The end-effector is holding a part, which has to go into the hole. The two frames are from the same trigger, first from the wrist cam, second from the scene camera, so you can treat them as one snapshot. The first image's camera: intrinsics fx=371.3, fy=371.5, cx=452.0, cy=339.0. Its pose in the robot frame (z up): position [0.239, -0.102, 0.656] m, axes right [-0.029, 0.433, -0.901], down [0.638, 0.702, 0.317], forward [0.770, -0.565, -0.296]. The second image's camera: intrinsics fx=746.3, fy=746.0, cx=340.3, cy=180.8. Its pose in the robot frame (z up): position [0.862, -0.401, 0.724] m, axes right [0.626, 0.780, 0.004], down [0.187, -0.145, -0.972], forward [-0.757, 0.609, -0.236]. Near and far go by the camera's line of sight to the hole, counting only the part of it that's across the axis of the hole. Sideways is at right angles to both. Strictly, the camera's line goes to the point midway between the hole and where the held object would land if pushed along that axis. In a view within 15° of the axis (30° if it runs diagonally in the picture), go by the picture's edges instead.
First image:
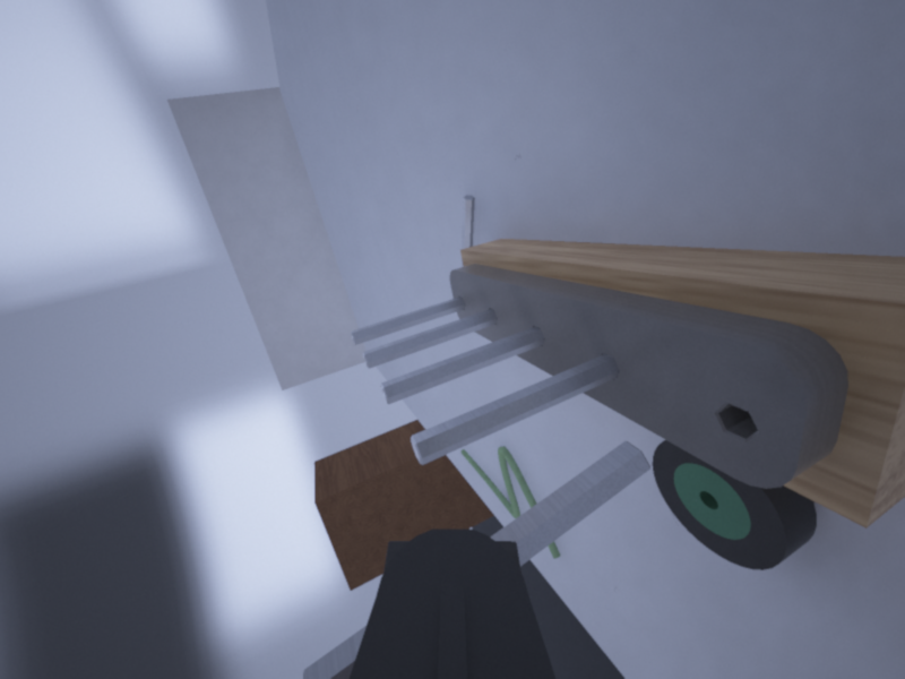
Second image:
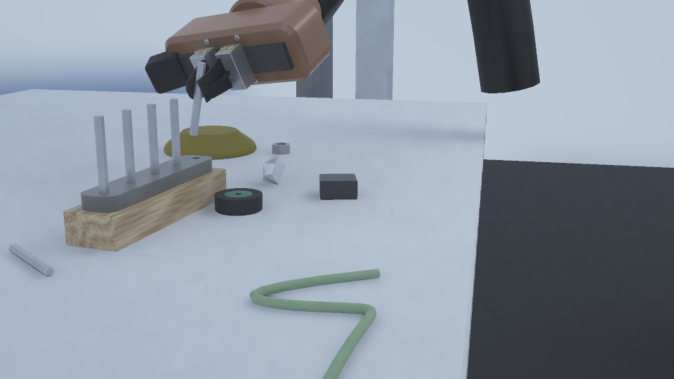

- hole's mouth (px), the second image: (196, 158)
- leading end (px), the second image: (193, 135)
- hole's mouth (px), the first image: (735, 422)
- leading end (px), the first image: (636, 455)
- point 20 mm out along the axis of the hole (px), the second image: (195, 134)
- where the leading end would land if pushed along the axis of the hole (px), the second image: (194, 158)
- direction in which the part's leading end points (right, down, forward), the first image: [0.85, -0.47, 0.22]
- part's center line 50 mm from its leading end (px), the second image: (200, 76)
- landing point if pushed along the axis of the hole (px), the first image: (714, 413)
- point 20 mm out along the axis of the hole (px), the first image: (656, 467)

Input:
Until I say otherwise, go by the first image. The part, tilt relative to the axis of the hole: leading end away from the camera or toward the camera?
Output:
toward

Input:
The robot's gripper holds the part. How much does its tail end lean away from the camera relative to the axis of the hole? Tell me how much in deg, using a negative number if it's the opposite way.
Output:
8

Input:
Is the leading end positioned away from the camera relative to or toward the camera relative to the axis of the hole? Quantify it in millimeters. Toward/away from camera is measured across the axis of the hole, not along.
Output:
away, 2.5 mm

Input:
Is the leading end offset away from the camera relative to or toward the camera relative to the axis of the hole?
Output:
away
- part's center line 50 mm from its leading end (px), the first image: (388, 637)

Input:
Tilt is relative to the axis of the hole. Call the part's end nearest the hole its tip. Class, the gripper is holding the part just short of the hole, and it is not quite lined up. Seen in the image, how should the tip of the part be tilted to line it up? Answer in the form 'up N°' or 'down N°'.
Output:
down 6°

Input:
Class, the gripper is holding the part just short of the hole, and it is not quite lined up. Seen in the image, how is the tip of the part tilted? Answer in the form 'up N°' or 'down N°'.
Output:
up 6°
